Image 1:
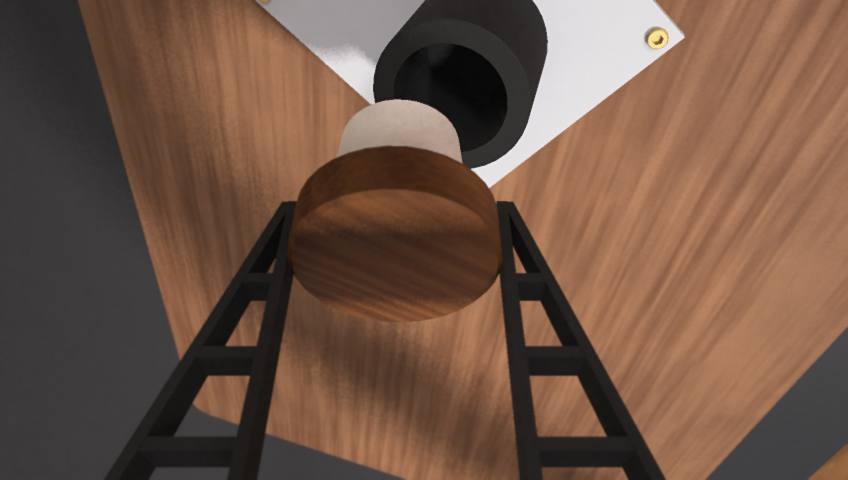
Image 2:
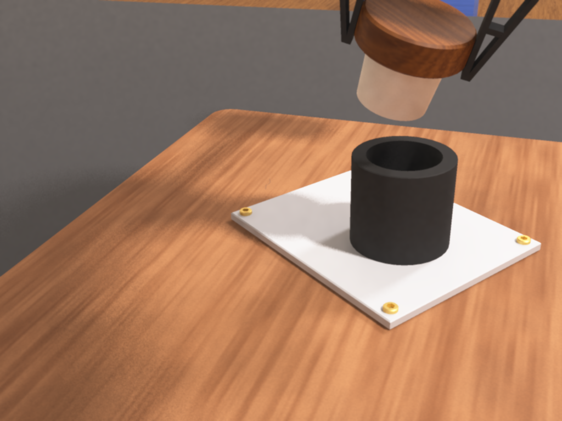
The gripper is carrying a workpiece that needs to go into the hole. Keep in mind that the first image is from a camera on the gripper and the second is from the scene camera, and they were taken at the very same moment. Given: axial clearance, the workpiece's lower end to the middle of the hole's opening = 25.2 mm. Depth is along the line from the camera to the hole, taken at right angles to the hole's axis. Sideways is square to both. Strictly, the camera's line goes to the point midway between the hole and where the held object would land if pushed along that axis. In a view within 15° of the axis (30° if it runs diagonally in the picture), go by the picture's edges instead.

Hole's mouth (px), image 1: [449, 101]
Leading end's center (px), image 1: [400, 148]
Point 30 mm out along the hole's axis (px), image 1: [420, 155]
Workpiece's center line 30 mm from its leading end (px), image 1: [396, 239]
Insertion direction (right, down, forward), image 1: [0.27, -0.62, 0.74]
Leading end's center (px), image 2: [391, 100]
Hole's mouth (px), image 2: [404, 155]
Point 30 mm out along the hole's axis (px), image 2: [408, 88]
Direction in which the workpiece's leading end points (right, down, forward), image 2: [-0.18, 0.73, 0.66]
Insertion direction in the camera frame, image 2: [0.03, 0.88, 0.47]
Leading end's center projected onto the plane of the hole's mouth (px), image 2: [388, 155]
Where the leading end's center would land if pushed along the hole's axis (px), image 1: [426, 103]
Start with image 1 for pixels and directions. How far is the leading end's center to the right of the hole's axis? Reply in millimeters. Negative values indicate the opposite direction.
-5
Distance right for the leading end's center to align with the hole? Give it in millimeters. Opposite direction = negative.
+5
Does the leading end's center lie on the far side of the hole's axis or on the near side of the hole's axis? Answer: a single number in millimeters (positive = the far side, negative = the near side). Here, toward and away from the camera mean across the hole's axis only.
+4
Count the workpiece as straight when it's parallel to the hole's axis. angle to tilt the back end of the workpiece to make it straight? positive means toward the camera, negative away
+3°
